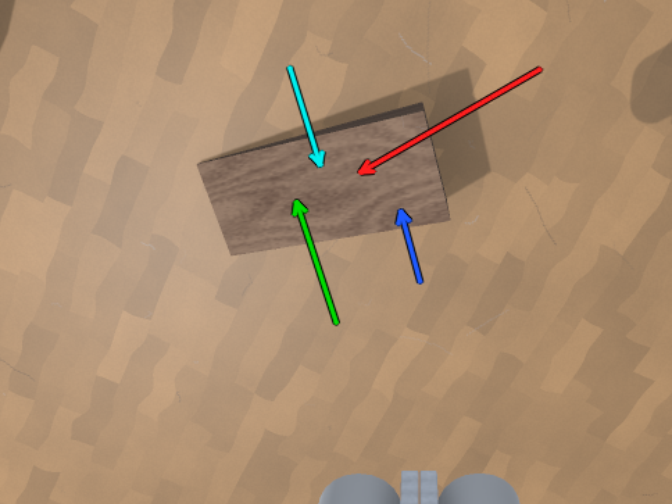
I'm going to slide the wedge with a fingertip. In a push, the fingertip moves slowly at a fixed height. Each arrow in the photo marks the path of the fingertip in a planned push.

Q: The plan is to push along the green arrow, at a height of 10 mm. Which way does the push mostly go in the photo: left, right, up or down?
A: up

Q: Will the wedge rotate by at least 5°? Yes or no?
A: Yes
